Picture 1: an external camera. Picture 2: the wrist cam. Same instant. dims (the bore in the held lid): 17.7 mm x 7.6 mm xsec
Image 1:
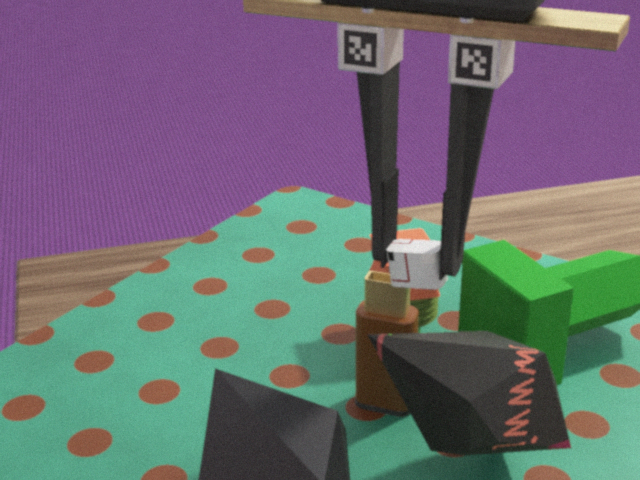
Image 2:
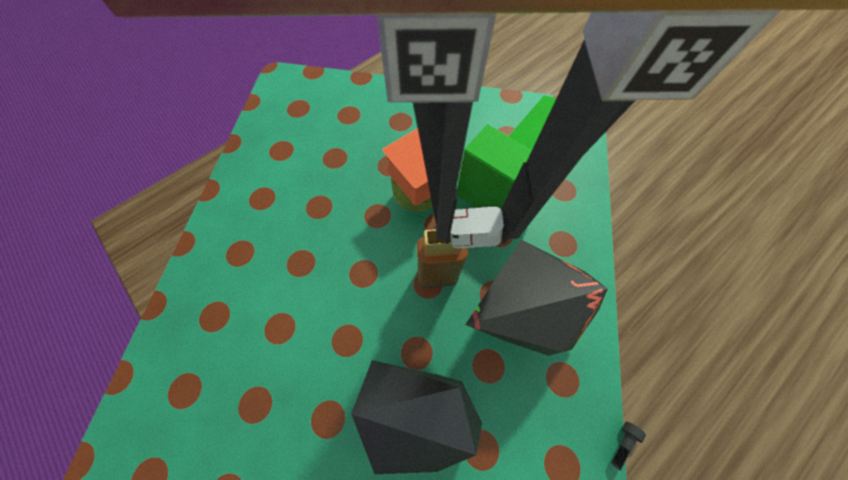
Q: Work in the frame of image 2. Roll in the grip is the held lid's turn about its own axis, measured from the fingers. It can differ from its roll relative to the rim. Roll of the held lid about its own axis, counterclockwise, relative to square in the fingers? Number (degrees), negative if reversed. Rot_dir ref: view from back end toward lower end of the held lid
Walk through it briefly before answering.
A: Across its lower end, its midline runs from (451, 237) to (500, 234)
Square in the fingers, that would run from (451, 237) to (500, 234)
So it's rolled about 0°
Answer: 0
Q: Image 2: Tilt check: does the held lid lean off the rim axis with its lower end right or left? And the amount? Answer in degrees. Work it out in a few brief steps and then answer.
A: Lower end at (475, 235)
10 mm back along its center line: (475, 226)
If it were straight, that would be at (479, 226)
The difference has a component of 3.7 px left
At about 2.48 px/mm, that's 3.7 / 2.48 = 1.5 mm
Its back end leans asin(1.5 / 10) = 9° that way, so its lower end points right
Answer: right, 9°
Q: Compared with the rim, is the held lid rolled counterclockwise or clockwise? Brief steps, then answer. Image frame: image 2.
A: Across its lower end, its midline runs from (451, 237) to (500, 234)
Matched to the rim, that would run from (451, 239) to (499, 232)
So it's rolled about 4° clockwise
Answer: clockwise
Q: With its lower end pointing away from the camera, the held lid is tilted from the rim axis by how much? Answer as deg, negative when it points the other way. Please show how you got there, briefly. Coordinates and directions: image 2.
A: If it were straight, the held lid would be seen about 25° from end-on
It's seen about 23° from end-on
Its back end leans 25 - 23 = 2° towards the camera, so its lower end points away from the camera
Answer: +2
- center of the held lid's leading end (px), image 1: (419, 281)
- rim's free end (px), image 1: (387, 278)
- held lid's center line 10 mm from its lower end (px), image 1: (416, 258)
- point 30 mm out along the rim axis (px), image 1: (389, 209)
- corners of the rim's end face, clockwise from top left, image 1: (369, 270), (411, 277), (406, 286), (364, 278)
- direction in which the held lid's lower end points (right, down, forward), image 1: [0.16, 0.90, 0.40]
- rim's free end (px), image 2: (444, 236)
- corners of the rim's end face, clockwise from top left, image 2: (424, 230), (462, 227), (464, 242), (425, 245)
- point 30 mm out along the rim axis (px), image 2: (449, 202)
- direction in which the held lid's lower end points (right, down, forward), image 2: [0.17, 0.37, 0.91]
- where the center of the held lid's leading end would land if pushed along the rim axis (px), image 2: (474, 237)
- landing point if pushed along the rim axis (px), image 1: (419, 285)
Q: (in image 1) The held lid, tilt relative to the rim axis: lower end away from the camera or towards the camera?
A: towards
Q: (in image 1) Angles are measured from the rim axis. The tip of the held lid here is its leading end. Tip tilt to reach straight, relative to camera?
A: 3° away from the camera.
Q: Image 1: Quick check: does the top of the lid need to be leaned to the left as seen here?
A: No.
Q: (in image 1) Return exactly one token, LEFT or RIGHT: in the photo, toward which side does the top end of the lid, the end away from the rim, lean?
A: LEFT
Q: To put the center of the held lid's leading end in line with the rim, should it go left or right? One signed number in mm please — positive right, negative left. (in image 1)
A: -12.4
